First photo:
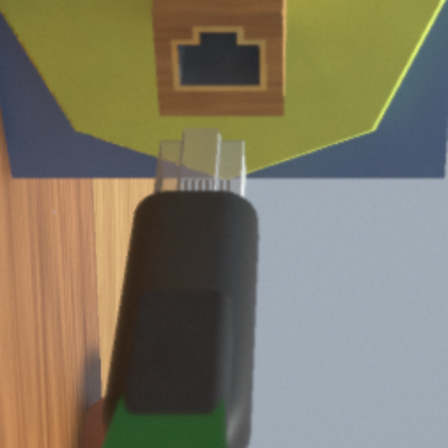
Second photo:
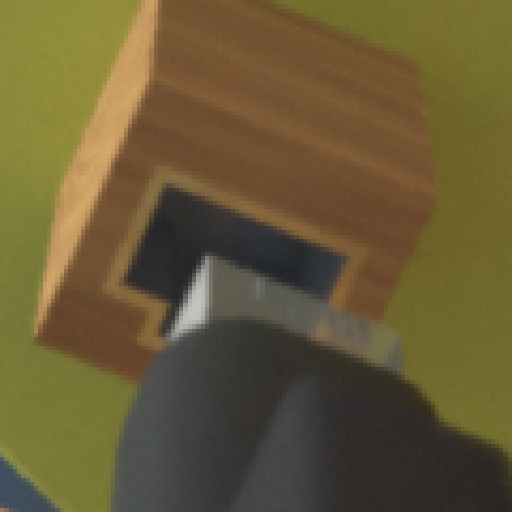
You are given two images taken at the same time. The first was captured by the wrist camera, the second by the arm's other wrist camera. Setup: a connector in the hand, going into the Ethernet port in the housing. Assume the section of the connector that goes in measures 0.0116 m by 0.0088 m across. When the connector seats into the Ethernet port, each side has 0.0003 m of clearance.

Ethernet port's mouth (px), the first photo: (219, 65)
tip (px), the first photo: (203, 158)
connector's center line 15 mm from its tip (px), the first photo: (196, 226)
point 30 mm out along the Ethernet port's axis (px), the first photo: (208, 187)
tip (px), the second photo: (280, 342)
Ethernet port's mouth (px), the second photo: (234, 270)
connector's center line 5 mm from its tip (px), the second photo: (281, 376)
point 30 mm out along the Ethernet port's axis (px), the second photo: (230, 468)
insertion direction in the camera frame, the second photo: [0.00, -0.28, 0.96]
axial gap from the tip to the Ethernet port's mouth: 18.8 mm
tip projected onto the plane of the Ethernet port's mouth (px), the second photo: (279, 229)
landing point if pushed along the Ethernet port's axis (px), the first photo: (210, 85)
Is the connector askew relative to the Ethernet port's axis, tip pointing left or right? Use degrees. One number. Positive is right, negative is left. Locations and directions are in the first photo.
0
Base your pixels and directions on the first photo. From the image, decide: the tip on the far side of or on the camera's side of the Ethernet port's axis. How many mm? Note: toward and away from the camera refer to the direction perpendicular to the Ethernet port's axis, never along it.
3.7 mm to the far side
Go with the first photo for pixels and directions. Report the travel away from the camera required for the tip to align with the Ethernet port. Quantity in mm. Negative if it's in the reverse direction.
-3.7
